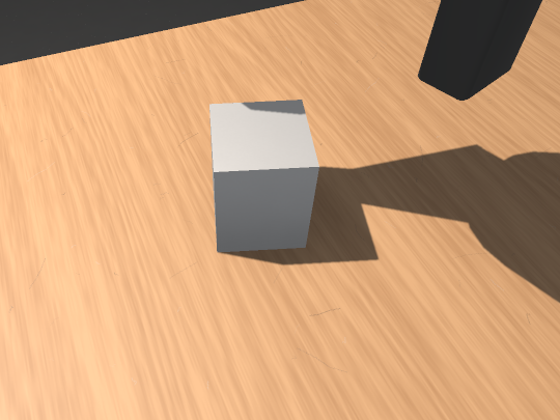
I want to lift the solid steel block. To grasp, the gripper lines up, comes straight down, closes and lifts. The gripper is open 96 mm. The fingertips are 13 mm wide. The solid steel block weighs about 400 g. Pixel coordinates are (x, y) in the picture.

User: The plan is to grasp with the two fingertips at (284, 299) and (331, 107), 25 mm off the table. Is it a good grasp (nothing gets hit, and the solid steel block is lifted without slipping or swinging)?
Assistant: No.
